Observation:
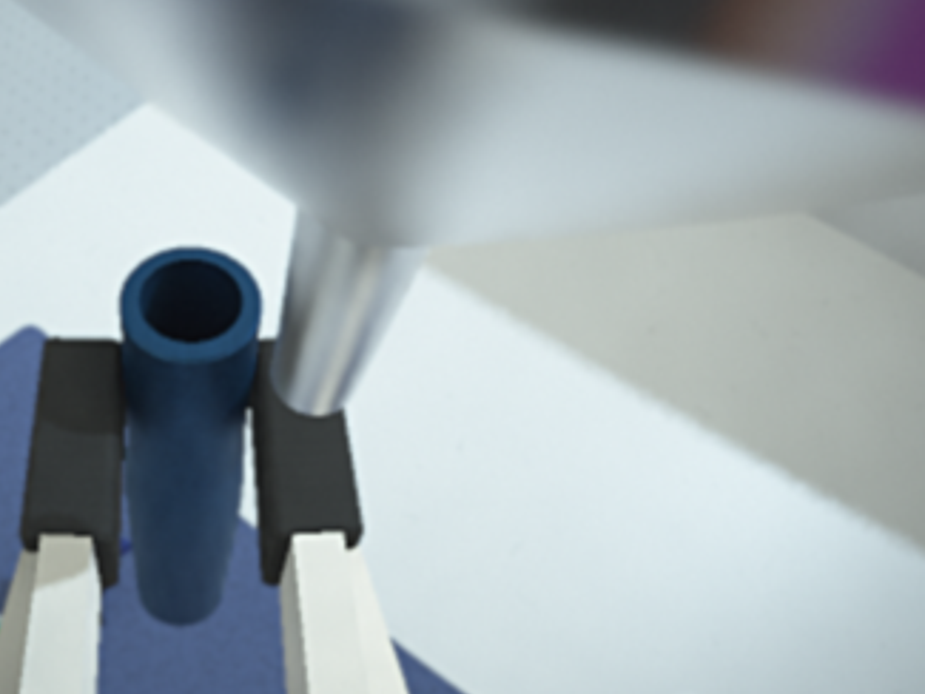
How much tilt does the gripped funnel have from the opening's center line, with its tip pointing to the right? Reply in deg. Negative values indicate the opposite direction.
-1.3
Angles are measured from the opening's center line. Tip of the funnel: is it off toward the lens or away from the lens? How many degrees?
Away from the lens, 2.3°
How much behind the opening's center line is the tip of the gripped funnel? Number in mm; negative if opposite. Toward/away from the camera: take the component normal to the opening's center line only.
-13.9
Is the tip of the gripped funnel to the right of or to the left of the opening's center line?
right
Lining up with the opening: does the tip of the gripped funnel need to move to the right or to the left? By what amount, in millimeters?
11.9 mm left
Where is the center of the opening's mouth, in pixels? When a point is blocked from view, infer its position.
(190, 299)
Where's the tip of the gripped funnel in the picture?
(315, 374)
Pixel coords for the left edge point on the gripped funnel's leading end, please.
(271, 369)
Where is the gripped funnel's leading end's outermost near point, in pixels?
(312, 414)
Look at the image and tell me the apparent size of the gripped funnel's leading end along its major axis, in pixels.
89
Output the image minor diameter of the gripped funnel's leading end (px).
77
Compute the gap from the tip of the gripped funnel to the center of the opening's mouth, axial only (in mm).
11.5
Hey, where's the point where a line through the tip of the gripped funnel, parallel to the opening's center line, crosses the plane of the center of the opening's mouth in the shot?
(298, 435)
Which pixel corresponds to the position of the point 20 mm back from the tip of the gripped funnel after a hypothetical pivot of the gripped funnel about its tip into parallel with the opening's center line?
(356, 216)
